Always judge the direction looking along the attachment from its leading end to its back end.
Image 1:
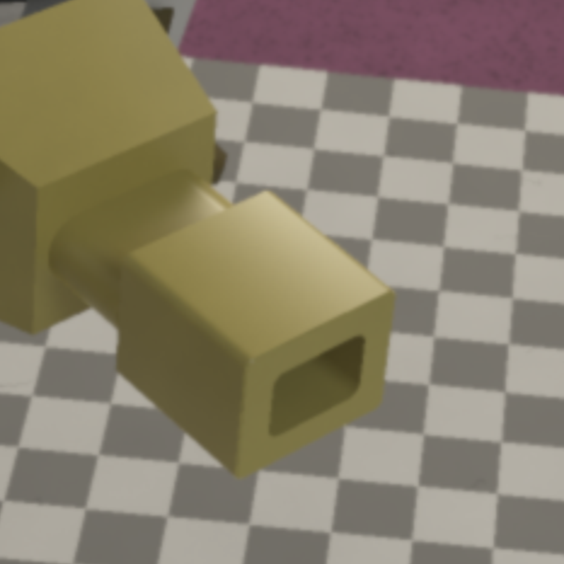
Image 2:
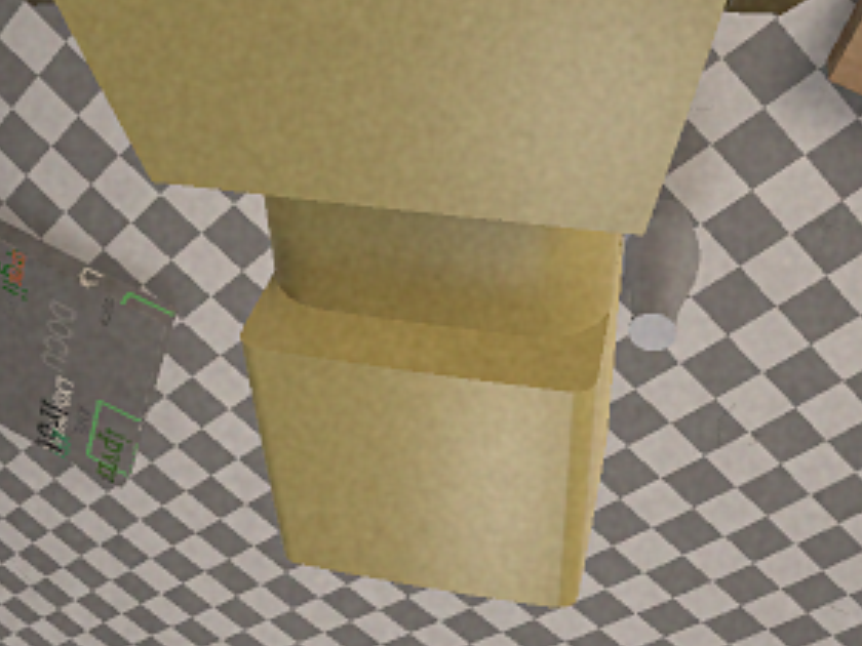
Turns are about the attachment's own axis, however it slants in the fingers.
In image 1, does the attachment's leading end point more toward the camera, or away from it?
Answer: Toward
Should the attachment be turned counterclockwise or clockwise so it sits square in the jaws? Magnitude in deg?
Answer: Clockwise, 14°
